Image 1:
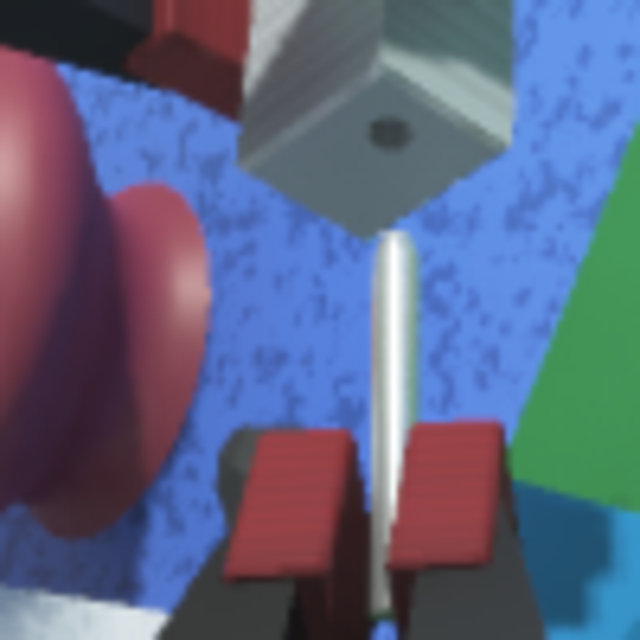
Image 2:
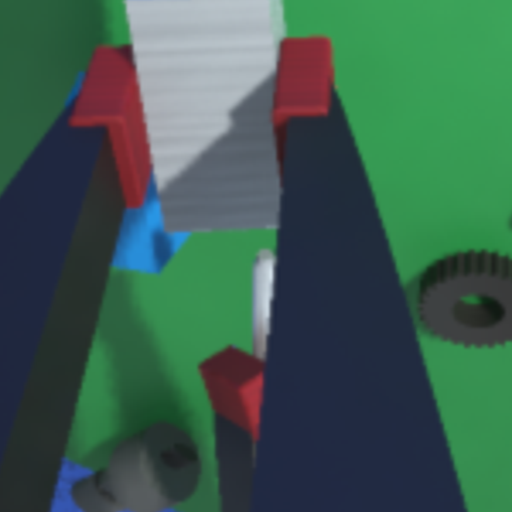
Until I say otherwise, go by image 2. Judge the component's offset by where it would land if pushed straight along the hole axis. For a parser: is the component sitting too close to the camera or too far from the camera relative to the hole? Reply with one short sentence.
It is too far from the camera.
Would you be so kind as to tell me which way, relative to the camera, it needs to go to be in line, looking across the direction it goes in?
Toward the camera
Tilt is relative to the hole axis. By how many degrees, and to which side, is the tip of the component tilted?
6° to the right
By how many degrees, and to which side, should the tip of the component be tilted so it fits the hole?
6° to the left
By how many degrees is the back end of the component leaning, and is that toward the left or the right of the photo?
6°, toward the left.
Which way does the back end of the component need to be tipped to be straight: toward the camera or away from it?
The back end needs to be tipped toward the camera.
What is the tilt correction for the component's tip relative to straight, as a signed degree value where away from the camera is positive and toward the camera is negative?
+10°
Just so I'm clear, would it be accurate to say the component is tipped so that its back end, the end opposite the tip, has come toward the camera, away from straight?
No
